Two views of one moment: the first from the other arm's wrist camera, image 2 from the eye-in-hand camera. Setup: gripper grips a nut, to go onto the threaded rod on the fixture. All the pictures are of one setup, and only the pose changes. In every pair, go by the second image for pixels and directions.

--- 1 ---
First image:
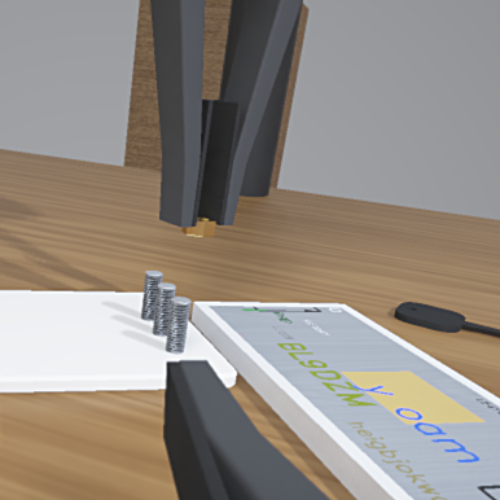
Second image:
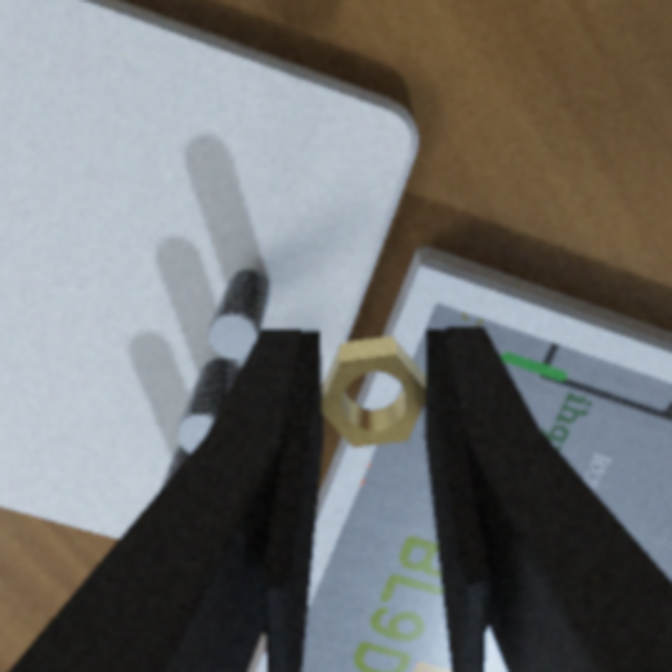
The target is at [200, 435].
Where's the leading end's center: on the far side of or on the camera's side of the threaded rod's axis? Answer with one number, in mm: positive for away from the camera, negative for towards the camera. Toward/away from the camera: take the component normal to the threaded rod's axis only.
-16.9
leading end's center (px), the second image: [373, 381]
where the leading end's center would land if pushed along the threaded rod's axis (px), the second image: [372, 335]
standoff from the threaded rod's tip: 12.1 mm

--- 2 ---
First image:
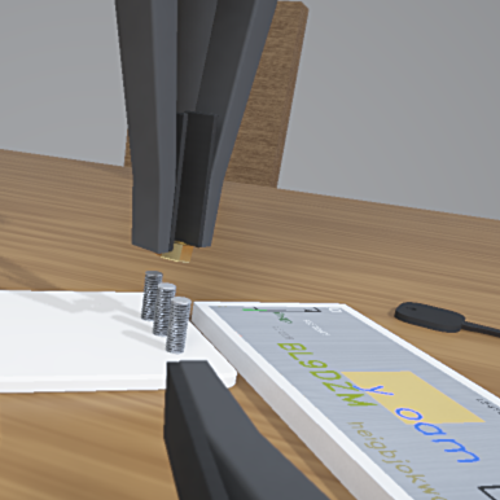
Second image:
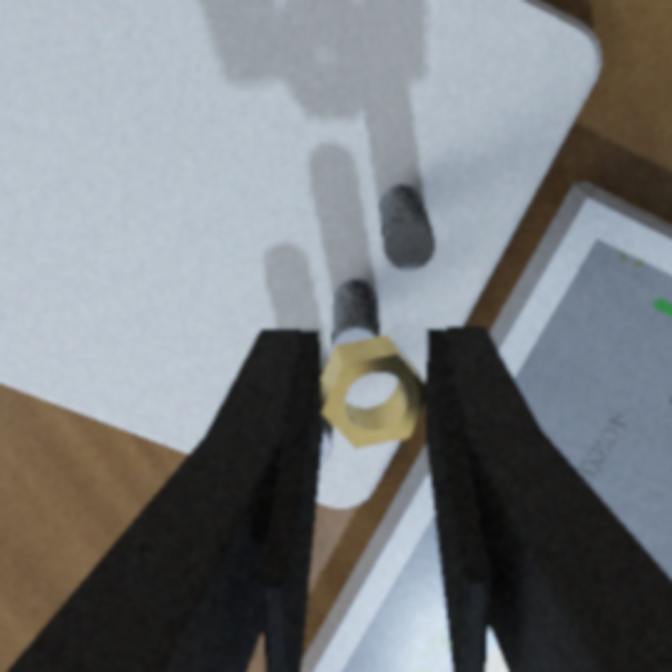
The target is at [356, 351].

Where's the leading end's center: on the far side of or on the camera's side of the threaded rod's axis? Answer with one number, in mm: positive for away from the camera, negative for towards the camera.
-0.4
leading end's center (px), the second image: [367, 380]
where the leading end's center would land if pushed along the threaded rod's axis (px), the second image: [366, 347]
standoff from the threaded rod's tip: 8.4 mm

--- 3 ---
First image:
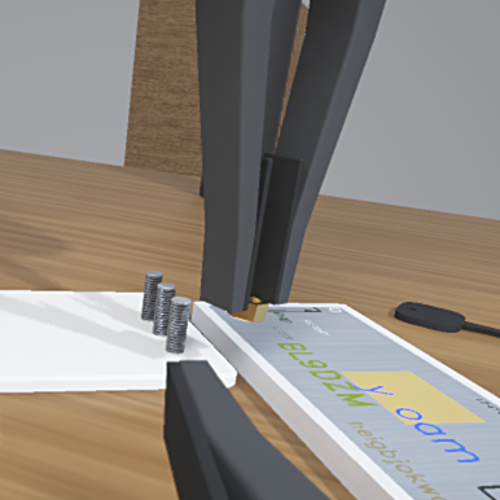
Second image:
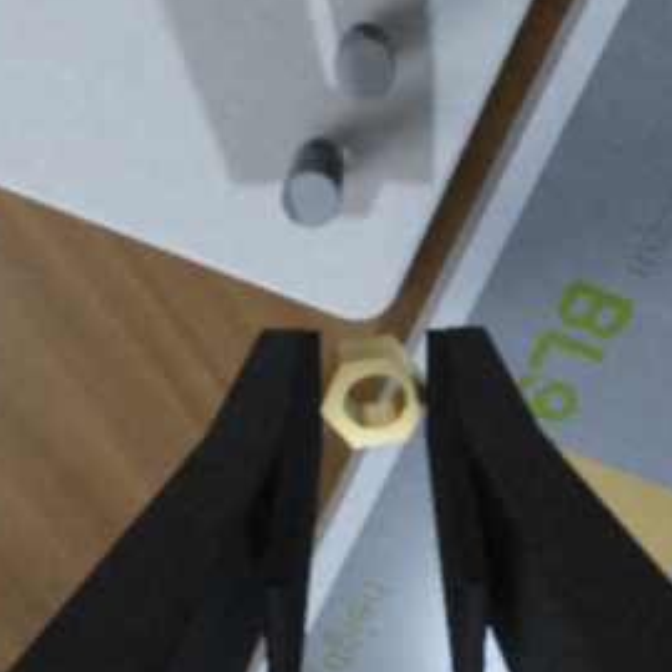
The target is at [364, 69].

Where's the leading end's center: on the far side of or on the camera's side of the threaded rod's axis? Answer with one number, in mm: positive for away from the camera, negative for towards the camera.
+31.6
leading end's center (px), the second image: [370, 378]
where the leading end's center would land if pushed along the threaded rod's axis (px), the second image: [370, 375]
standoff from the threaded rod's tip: 0.6 mm
